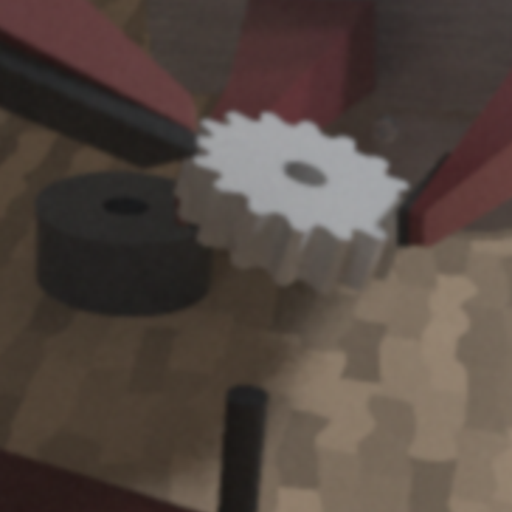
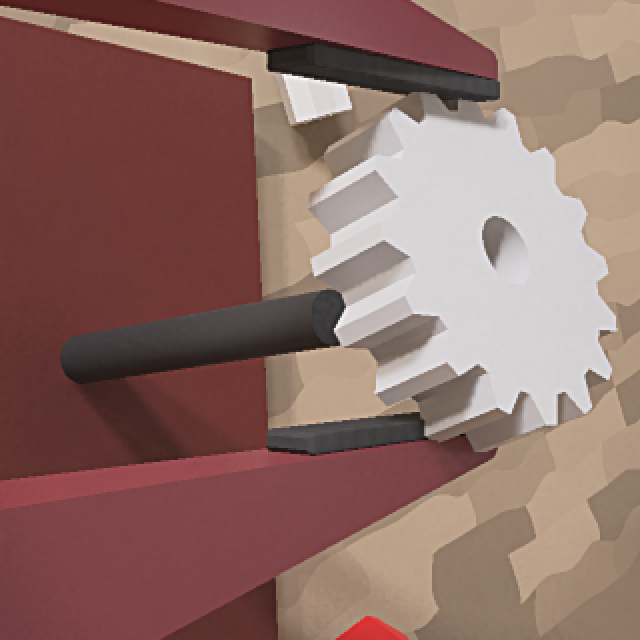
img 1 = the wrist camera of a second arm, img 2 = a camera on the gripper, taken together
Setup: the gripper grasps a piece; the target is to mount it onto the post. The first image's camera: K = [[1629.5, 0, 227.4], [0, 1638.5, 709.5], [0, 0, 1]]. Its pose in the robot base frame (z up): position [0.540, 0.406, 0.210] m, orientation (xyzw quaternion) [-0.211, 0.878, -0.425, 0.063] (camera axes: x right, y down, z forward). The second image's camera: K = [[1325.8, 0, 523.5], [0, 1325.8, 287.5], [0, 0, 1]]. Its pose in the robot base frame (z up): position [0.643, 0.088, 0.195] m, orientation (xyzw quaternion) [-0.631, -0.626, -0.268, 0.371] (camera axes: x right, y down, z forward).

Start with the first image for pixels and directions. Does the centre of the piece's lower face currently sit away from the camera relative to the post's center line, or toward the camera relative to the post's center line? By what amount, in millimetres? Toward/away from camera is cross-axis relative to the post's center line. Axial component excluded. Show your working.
The first image: leading end at (286, 226), post at (247, 395)
The second image: leading end at (439, 282), post at (332, 317)
Let g be the gap along the axis, d the offset away from the first image's camera, and s the offset to the right in the first image
s ≈ 3.7 mm
In the first image it looks 24.9 mm out along the axis: 0.88 g + 0.47 d = 24.9
In the second image it looks 10.9 mm out along the axis: 0.72 g - 0.68 d - 0.15 s = 10.9
Solving: g = 23.8 mm, d = 8.4 mm
So: 8.4 mm away

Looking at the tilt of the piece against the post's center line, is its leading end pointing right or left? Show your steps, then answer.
Leading end at (286, 226)
10 mm back along its center line: (307, 165)
If it were straight, that would be at (293, 160)
The difference has a component of 14.7 px right
At about 6.9 px/mm, that's 14.7 / 6.9 = 2.1 mm
Its rear end leans asin(2.1 / 10) = 12° that way, so its leading end points left
So: Left

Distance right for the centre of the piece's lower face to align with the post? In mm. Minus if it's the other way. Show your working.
Leading end at (286, 226), post at (247, 395)
Gap along the axis ≈ 23.8 mm
Pushed straight on, it lands at (272, 371)
Its miss has a component of 23.4 px right
Scale that way ≈ 6.4 px/mm
Offset = 23.4 / 6.4 = 3.7 mm
So: -3.7

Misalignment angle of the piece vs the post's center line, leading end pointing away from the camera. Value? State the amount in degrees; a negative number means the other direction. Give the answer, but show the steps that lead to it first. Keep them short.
Leading end at (286, 226)
10 mm back along its center line: (307, 165)
If it were straight, that would be at (293, 160)
The difference has a component of 2.0 px toward the camera
At about 2.57 px/mm, that's 2.0 / 2.57 = 0.8 mm
Its rear end leans asin(0.8 / 10) = 5° that way, so its leading end points away from the camera
So: 5
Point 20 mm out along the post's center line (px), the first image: (257, 272)
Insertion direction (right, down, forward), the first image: [-0.07, 0.77, 0.63]
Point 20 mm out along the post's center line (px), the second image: (468, 295)
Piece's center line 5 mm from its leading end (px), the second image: (477, 264)
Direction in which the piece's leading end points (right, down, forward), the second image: [-0.76, 0.35, 0.54]
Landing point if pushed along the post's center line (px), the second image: (273, 311)
